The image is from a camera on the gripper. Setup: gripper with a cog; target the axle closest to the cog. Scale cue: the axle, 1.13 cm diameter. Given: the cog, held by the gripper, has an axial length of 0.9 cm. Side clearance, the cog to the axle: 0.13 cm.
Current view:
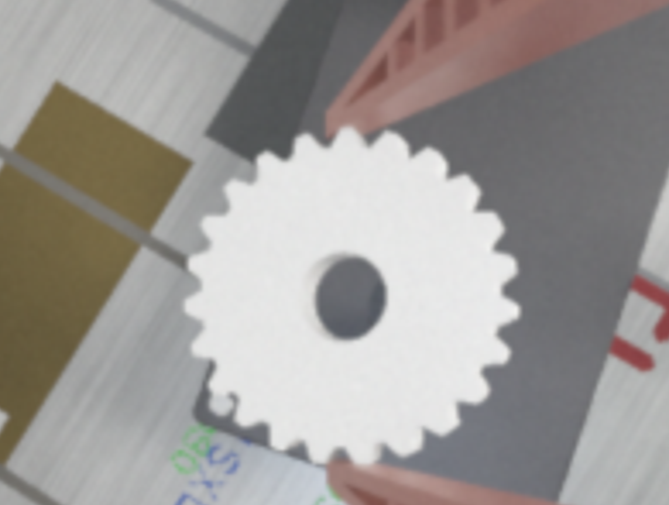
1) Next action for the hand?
Tilt the cog's top 10° right and 6° up in the image, pivoting on its lower end. Shift the cog 7.6 mm right. Then guide it straight on.
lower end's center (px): (355, 299)
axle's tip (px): (402, 307)
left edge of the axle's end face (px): (368, 307)
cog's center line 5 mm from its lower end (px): (349, 298)
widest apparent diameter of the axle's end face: 69 px
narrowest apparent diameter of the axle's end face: 68 px
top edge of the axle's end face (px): (402, 273)
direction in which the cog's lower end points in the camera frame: [0.26, 0.00, 0.97]
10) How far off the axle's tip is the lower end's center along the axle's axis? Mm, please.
Unclear from nearly end-on: roughly 0 to 18 mm. A look from the side would help.
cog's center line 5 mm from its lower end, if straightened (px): (354, 295)
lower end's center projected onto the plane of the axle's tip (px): (356, 304)
